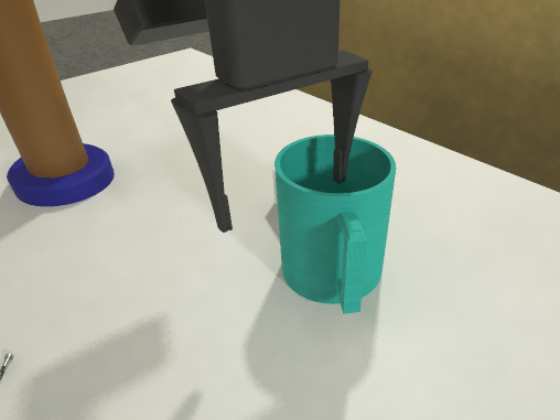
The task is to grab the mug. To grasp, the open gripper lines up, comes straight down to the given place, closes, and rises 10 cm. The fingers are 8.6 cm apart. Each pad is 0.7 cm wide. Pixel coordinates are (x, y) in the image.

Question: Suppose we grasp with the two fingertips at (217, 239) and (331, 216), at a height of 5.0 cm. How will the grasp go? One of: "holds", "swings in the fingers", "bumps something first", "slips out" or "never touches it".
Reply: holds
